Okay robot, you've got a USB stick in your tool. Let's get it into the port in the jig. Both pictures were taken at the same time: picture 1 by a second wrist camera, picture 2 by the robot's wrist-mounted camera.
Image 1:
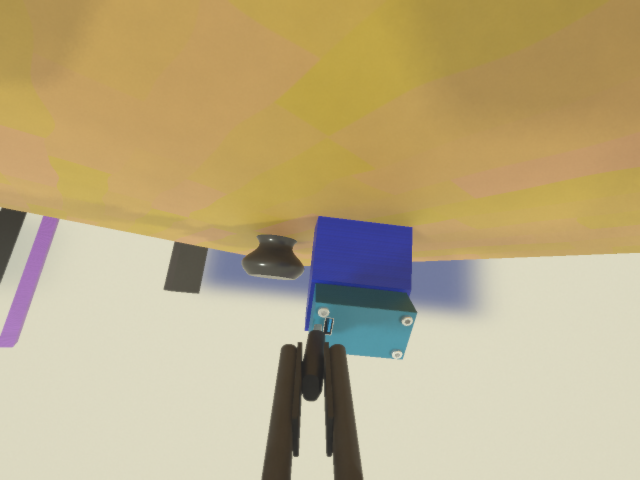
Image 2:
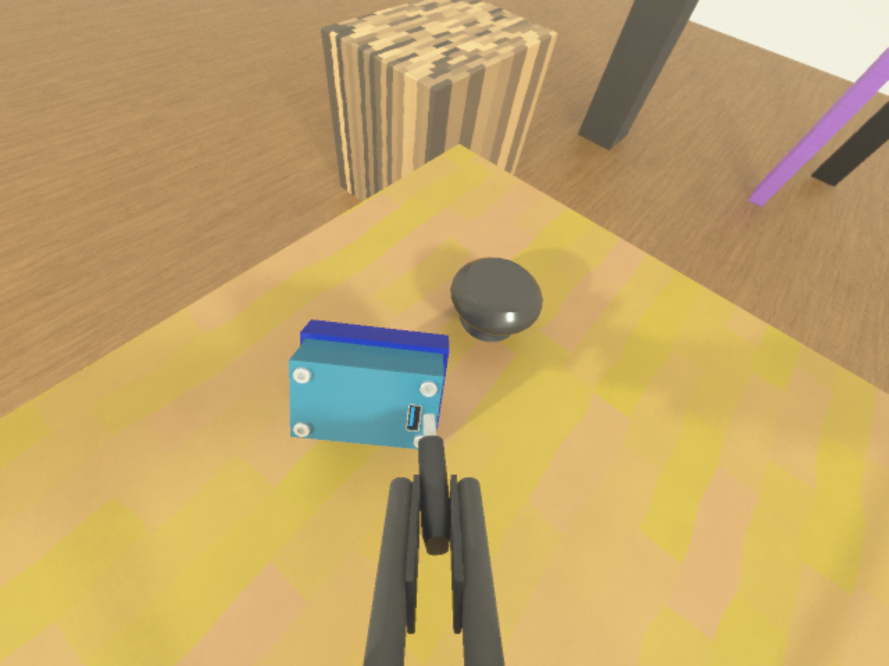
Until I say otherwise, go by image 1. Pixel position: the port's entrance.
(328, 326)
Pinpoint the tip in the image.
(317, 333)
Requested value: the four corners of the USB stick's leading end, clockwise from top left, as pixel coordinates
(314, 323), (321, 324), (321, 343), (314, 342)
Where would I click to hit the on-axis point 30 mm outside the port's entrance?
(331, 366)
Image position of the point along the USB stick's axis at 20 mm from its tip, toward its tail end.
(315, 352)
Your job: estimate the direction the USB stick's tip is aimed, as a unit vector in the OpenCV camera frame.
[0.07, -0.12, 0.99]
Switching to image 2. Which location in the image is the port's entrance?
(413, 418)
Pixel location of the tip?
(428, 423)
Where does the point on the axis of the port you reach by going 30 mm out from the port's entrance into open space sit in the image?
(409, 469)
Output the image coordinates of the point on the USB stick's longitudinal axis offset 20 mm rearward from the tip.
(432, 467)
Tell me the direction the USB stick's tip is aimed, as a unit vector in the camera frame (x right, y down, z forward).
[-0.09, -0.58, 0.81]
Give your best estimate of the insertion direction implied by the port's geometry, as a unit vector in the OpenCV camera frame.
[-0.01, -0.36, 0.93]
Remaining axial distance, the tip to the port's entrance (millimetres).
5.1 mm
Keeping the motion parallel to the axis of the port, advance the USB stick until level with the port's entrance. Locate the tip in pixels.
(428, 416)
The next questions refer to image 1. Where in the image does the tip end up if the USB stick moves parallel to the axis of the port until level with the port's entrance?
(317, 327)
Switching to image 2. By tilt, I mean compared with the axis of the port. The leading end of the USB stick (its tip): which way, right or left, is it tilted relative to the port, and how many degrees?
Left, 5°
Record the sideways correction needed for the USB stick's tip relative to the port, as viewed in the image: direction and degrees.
Right, 5°
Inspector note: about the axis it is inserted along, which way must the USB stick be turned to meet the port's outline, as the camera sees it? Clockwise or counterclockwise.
clockwise
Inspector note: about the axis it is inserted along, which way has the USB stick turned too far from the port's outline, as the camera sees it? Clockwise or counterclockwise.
counterclockwise
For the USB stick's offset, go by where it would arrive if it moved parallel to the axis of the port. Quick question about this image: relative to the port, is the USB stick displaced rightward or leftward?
It's displaced rightward.
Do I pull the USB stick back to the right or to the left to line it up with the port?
left
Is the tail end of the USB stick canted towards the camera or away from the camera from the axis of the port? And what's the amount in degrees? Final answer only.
Away, 14°
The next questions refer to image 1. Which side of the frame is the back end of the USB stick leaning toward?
Left
